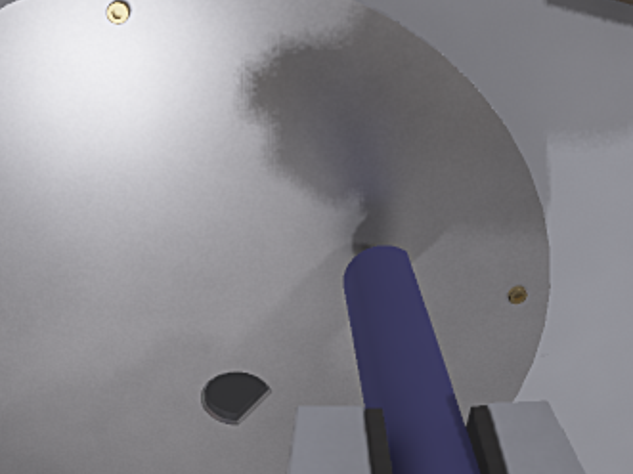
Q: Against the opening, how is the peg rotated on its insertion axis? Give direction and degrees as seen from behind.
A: Anticlockwise 36°

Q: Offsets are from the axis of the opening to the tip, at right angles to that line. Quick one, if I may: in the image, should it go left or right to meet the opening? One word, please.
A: left

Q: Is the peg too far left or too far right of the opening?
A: right

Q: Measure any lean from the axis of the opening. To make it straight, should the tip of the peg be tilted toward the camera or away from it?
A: The tip should be tilted 3° toward the camera.

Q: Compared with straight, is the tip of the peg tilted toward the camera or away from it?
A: The tip is tilted 3° away from the camera.

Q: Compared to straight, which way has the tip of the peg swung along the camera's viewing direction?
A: Away from the camera

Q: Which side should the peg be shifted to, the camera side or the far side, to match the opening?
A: The far side, 37.6 mm.

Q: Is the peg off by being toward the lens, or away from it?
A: Toward the lens, 37.6 mm.

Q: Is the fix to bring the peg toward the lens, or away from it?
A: Away from the lens, 37.6 mm.
